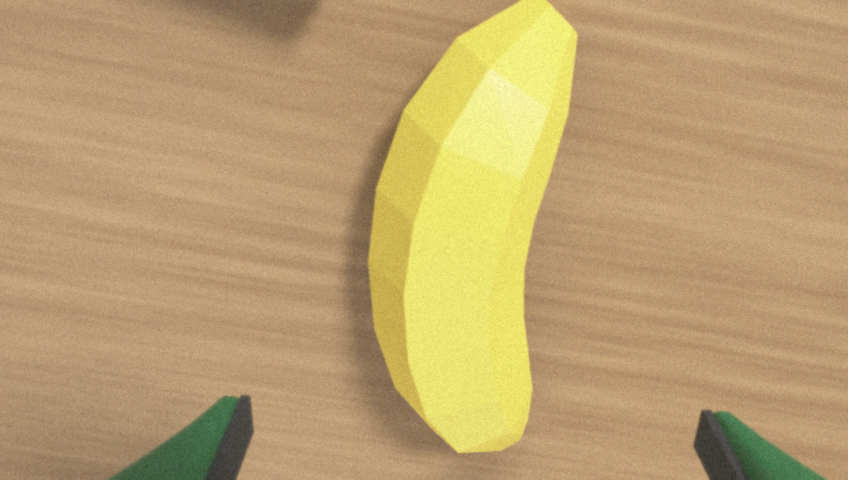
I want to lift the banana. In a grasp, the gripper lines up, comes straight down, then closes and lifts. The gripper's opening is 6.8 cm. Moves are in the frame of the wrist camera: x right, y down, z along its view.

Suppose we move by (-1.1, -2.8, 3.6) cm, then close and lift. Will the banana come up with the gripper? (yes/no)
yes

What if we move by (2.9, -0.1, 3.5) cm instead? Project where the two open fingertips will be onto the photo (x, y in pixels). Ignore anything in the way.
(434, 363) and (769, 373)

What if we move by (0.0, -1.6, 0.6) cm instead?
(261, 307) and (682, 319)
